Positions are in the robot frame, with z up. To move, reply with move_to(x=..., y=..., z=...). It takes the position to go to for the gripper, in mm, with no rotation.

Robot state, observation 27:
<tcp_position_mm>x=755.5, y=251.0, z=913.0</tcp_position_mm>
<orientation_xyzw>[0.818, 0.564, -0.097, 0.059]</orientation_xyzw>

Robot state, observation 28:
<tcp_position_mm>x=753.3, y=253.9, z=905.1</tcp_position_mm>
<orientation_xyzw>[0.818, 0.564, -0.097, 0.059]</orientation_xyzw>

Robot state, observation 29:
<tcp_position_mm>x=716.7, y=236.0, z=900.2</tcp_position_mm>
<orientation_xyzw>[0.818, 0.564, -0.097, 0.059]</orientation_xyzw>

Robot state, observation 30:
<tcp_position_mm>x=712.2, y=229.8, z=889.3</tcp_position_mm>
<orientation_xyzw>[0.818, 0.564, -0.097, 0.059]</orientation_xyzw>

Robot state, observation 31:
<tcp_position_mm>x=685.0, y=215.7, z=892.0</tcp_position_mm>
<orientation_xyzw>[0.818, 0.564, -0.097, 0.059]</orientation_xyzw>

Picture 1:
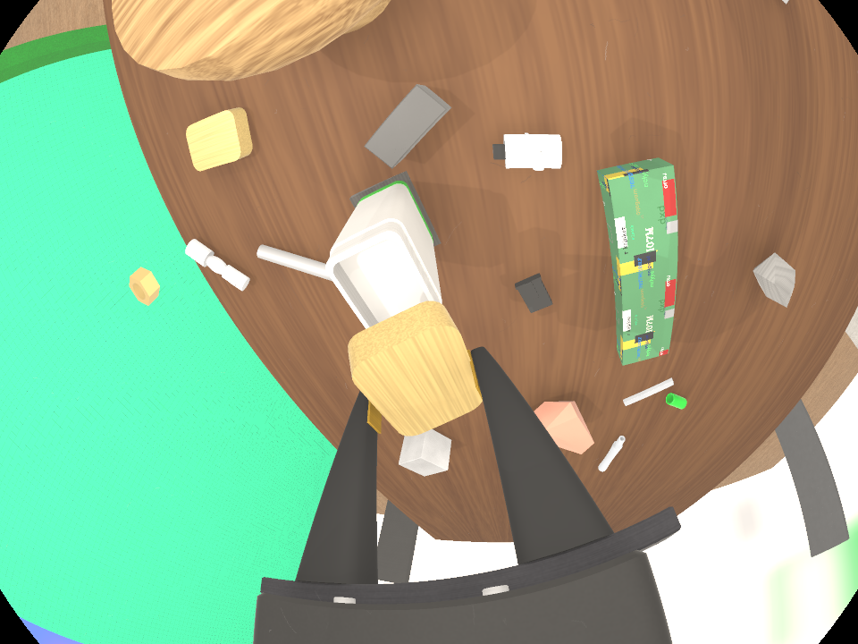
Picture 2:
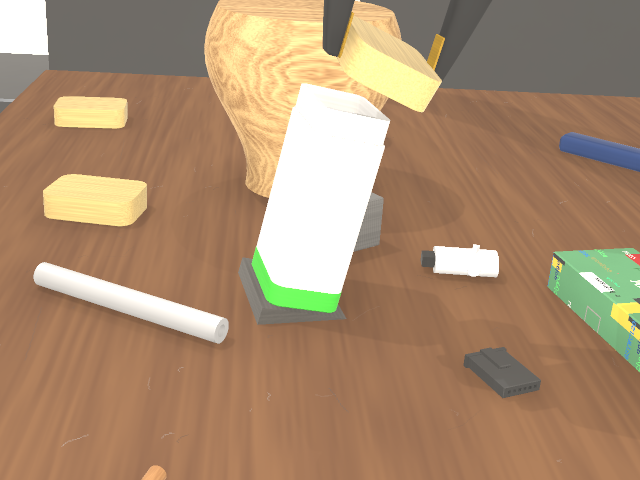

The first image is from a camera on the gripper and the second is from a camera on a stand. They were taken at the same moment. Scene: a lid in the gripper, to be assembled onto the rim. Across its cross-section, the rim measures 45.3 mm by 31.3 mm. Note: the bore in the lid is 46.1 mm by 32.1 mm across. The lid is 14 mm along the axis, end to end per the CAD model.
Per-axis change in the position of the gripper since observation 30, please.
x=-27.2, y=-14.1, z=2.7

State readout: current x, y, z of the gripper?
x=685.0, y=215.7, z=892.0
